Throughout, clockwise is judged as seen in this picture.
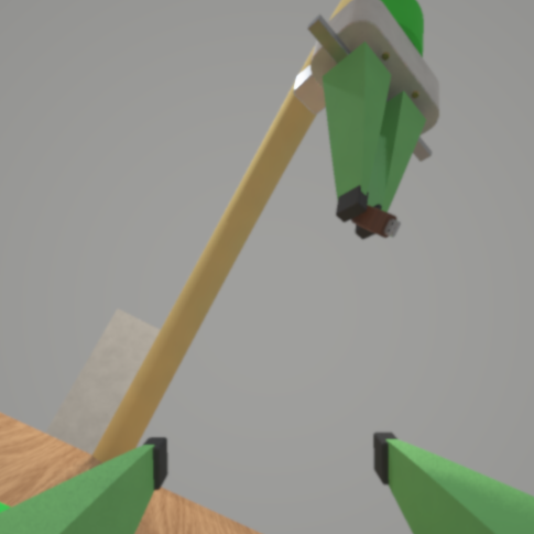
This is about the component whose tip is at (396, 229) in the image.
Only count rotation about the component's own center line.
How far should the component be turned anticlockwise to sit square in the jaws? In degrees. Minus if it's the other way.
-16
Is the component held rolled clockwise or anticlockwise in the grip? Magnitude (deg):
16 degrees anticlockwise
